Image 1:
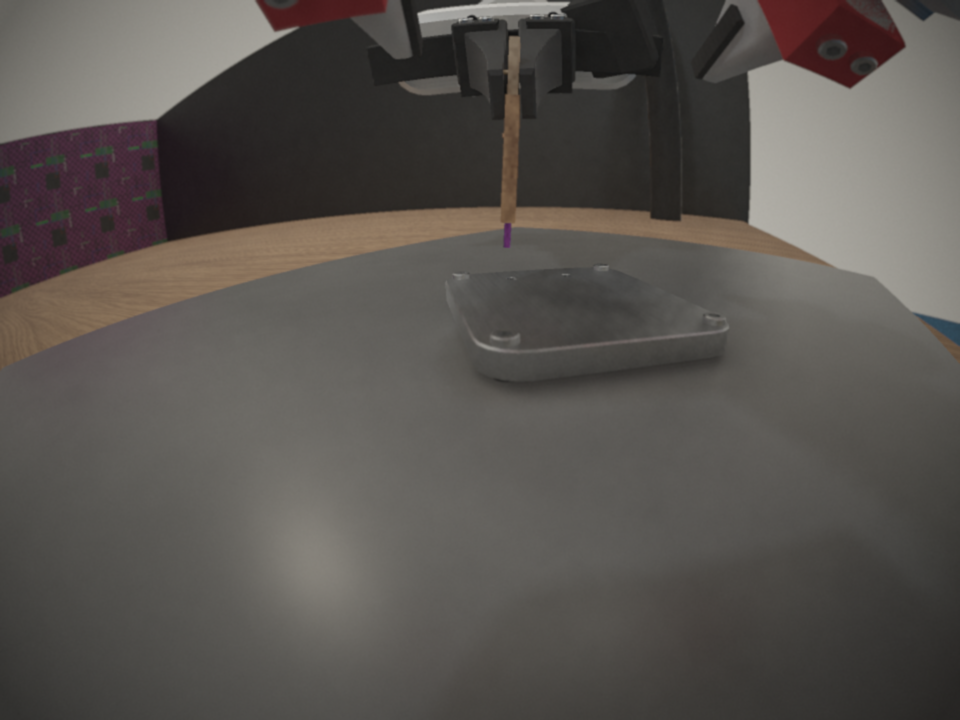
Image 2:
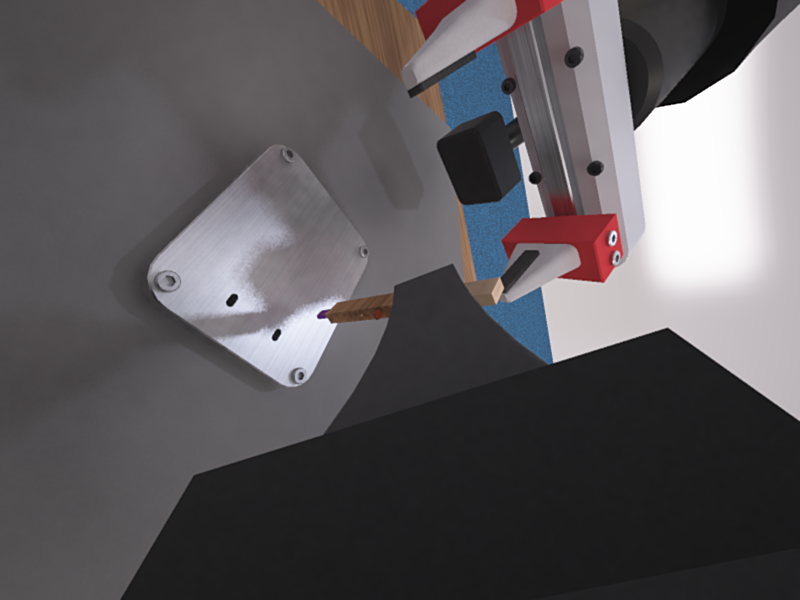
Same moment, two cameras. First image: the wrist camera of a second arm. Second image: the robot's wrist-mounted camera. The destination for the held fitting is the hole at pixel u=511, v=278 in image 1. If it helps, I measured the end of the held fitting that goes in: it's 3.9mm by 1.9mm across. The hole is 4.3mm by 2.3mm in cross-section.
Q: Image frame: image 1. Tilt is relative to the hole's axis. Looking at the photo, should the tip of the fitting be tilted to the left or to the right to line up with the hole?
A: To the right.

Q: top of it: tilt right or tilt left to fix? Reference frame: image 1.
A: left

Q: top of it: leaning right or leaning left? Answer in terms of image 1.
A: right

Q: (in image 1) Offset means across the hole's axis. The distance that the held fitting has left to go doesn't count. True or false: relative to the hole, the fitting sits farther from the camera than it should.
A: False

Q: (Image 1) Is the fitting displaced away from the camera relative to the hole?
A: No

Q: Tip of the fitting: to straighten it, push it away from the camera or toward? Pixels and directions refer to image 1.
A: Away

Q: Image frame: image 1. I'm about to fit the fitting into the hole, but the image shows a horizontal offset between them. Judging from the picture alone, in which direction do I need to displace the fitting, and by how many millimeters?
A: Right, 1.1 mm.

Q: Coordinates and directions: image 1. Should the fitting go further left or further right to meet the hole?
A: right

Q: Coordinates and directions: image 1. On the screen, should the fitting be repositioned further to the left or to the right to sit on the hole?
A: It should be repositioned further to the right.
